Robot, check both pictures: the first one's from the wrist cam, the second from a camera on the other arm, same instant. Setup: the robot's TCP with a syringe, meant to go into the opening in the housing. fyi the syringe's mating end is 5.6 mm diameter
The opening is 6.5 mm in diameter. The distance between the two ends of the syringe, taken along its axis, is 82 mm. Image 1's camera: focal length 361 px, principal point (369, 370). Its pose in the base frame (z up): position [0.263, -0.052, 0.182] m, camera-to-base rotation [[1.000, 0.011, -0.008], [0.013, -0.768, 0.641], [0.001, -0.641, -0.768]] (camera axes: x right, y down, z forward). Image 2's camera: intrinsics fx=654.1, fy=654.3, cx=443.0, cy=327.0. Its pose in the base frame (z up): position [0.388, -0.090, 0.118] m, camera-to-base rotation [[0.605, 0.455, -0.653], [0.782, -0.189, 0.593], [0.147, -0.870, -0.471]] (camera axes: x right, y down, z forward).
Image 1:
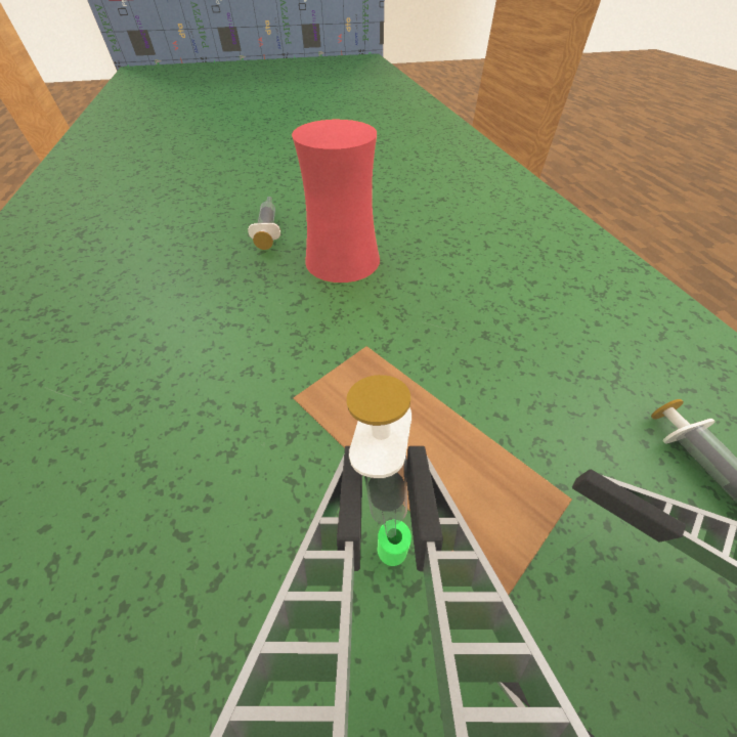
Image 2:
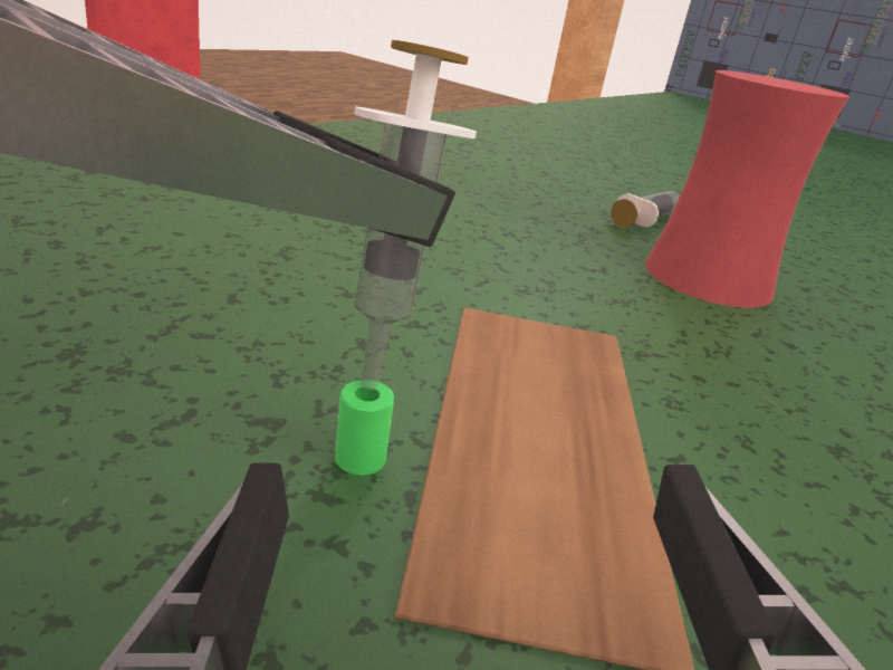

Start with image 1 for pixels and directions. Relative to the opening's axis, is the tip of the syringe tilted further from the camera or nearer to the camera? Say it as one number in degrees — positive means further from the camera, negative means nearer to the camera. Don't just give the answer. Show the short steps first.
Tip at (390, 532)
50 mm back along its center line: (384, 465)
If it were straight, that would be at (398, 484)
The difference has a component of 17.1 px further from the camera
At about 2.96 px/mm, that's 17.1 / 2.96 = 5.8 mm
Its rear end leans asin(5.8 / 50) = 7° that way, so its tip points nearer to the camera
=> -7
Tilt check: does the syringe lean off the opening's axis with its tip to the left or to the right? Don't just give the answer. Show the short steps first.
Tip at (390, 532)
50 mm back along its center line: (384, 465)
If it were straight, that would be at (398, 484)
The difference has a component of 17.5 px to the left
At about 3.15 px/mm, that's 17.5 / 3.15 = 5.6 mm
Its rear end leans asin(5.6 / 50) = 6° that way, so its tip points to the right
=> Right
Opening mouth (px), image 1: (394, 536)
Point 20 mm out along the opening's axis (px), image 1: (397, 521)
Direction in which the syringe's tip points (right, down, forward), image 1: [0.08, 0.74, 0.67]
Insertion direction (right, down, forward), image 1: [0.00, 0.64, 0.77]
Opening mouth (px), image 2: (367, 394)
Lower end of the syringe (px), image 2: (368, 386)
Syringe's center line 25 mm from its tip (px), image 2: (385, 295)
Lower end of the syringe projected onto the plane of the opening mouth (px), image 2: (368, 389)
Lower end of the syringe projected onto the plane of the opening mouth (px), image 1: (390, 533)
